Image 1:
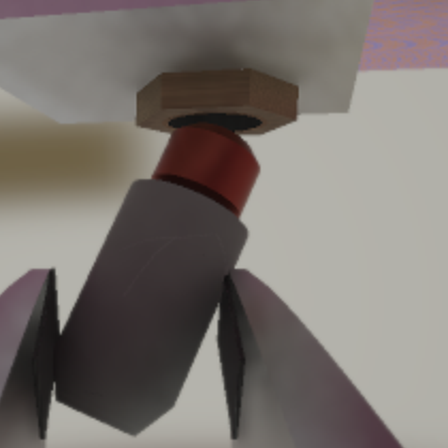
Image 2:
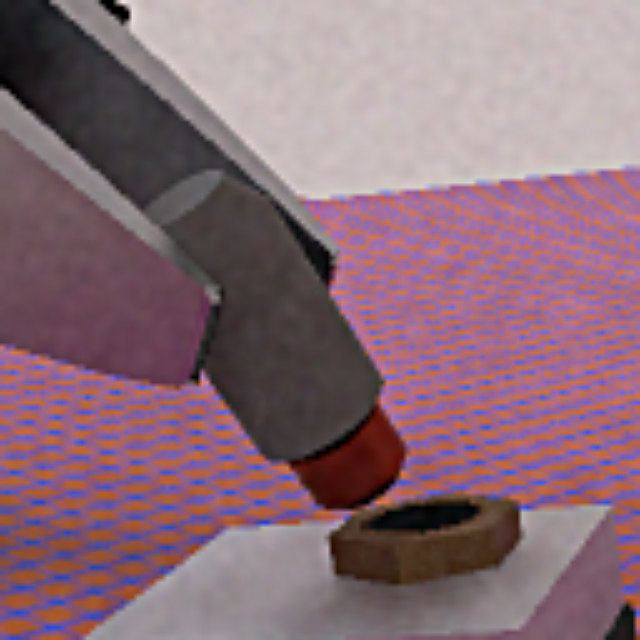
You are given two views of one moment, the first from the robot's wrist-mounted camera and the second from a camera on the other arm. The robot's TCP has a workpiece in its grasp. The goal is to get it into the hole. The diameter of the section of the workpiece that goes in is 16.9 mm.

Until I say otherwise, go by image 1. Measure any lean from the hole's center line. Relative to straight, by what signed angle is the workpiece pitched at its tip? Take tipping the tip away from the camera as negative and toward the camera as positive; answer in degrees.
-15°
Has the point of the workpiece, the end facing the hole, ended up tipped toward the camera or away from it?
Away from it
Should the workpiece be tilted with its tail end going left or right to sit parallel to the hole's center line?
Right
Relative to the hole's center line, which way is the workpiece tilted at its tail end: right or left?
Left
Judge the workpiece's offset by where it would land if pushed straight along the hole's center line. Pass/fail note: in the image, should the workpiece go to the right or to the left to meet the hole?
To the left
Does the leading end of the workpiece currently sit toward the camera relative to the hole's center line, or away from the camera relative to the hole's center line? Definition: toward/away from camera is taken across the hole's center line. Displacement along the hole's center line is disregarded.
Toward
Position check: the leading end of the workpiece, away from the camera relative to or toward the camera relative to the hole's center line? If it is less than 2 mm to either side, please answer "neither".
Toward
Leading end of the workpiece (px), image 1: (220, 141)
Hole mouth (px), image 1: (214, 123)
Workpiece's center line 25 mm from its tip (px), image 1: (163, 268)
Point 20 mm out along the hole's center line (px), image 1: (212, 230)
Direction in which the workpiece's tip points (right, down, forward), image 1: [0.41, -0.90, 0.16]
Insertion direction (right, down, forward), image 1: [0.01, -1.00, -0.04]
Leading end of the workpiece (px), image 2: (368, 485)
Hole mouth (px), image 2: (423, 517)
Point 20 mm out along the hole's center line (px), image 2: (404, 389)
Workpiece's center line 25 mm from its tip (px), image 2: (282, 356)
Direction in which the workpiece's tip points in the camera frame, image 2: [0.46, 0.69, 0.56]
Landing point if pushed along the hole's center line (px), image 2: (373, 517)
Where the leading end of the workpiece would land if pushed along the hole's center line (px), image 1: (221, 112)
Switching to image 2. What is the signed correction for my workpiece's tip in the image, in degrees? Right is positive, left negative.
-22°
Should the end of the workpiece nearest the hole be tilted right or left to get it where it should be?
left
